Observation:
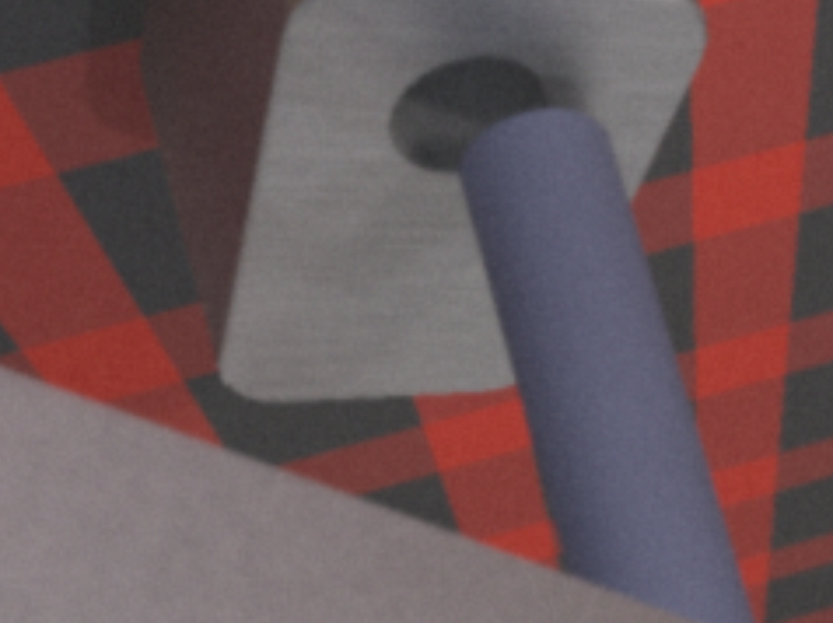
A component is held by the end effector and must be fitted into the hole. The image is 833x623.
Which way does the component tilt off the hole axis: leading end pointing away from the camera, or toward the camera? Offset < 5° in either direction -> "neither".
neither
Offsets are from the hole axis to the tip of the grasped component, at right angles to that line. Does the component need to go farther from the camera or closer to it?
Closer to the camera, by 4.6 mm.
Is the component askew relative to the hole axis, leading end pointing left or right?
Right
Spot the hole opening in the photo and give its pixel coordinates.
x=469, y=117
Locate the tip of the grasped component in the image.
x=535, y=160
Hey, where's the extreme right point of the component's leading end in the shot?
x=610, y=139
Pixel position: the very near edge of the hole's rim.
x=449, y=62
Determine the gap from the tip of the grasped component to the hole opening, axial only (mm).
3.8
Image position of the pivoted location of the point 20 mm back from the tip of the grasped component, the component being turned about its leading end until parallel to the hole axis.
x=591, y=325
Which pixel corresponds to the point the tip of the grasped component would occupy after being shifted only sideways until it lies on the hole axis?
x=479, y=147
